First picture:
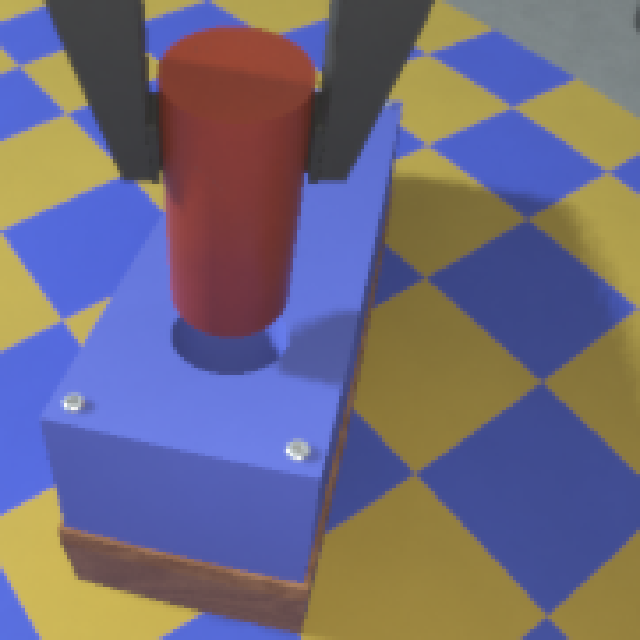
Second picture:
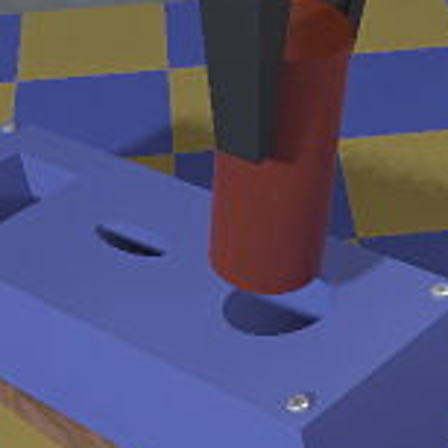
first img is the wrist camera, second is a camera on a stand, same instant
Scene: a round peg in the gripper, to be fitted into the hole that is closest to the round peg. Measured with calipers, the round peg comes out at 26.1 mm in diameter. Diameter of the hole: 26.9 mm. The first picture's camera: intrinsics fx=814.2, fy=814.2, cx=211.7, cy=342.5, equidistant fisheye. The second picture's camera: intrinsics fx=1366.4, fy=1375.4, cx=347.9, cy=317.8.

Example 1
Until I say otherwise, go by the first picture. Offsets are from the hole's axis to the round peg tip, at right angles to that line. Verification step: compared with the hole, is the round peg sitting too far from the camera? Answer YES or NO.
YES
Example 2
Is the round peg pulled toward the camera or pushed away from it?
pushed
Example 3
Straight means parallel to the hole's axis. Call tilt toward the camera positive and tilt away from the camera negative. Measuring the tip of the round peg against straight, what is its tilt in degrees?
-16°
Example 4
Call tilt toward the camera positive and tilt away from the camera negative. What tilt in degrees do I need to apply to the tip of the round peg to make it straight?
+16°
